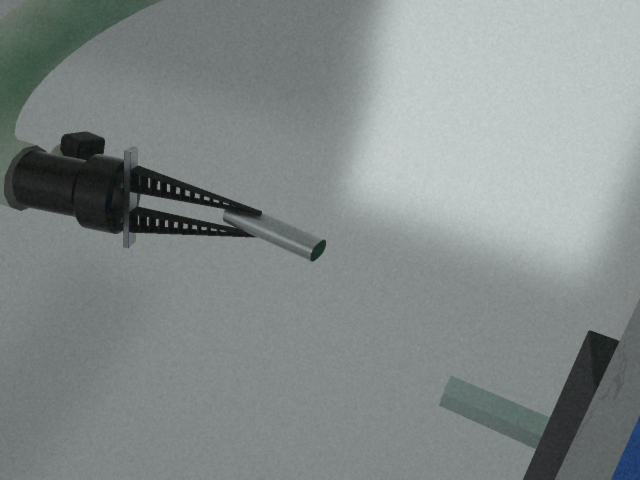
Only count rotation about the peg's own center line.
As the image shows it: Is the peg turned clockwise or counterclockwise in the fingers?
Counterclockwise
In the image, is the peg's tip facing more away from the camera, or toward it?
Toward
